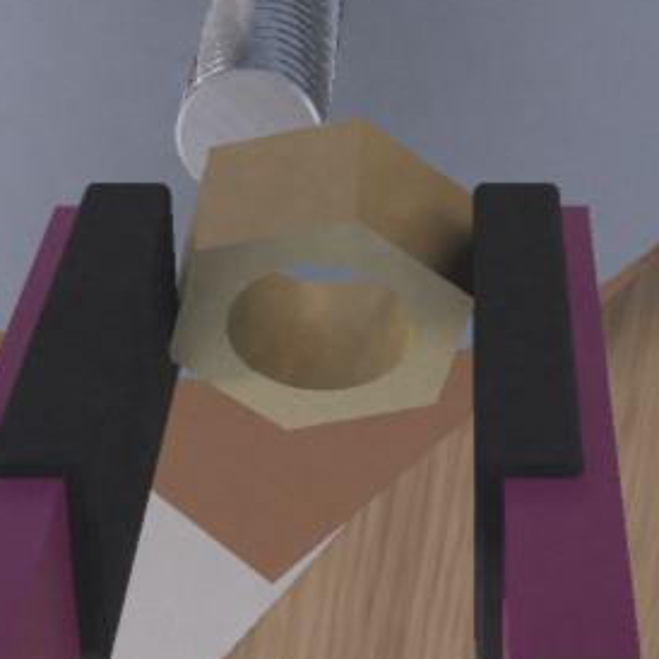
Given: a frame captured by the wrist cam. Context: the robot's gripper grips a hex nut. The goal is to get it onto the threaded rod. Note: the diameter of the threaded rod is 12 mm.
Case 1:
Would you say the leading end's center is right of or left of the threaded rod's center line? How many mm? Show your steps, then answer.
Leading end at (327, 222), threaded rod at (249, 138)
Gap along the axis ≈ 13.7 mm
Pushed straight on, it lands at (338, 139)
Its miss has a component of 87.6 px right
Scale that way ≈ 12.78 px/mm
Offset = 87.6 / 12.78 = 6.9 mm
=> Right, 6.9 mm
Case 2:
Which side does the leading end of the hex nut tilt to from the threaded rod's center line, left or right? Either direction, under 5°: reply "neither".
neither
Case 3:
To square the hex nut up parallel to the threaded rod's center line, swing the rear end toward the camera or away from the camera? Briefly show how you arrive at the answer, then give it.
Leading end at (327, 222)
10 mm back along its center line: (319, 327)
If it were straight, that would be at (317, 293)
The difference has a component of 36.8 px away from the camera
At about 12.72 px/mm, that's 36.8 / 12.72 = 2.9 mm
Its rear end leans asin(2.9 / 10) = 17° that way, so its leading end points toward the camera
=> Toward
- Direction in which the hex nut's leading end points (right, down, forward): [0.00, -0.64, 0.77]
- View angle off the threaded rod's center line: 27°
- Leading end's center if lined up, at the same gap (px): (230, 222)
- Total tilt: 17°
